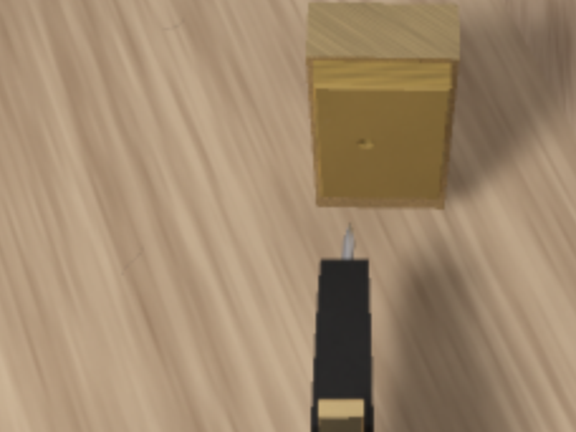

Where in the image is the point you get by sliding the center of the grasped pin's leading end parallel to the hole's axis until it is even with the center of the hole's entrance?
[352, 145]

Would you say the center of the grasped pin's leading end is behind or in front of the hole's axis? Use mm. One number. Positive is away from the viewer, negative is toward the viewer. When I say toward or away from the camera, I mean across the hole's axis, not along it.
1.9

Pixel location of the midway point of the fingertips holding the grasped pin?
[344, 267]

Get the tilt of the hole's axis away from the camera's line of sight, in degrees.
61

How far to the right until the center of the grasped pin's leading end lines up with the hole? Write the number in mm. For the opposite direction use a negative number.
5.1

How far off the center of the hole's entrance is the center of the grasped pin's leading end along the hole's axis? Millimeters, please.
33.7 mm

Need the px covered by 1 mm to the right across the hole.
2.6

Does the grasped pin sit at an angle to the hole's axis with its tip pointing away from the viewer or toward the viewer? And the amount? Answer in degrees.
Hard to tell from this view: probably between 10 deg toward and 25 deg away. A closer look or another angle would help.

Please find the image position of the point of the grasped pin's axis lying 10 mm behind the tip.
[348, 249]

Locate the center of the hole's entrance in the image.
[365, 143]

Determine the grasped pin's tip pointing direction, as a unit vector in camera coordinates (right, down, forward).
[0.06, -0.92, 0.38]
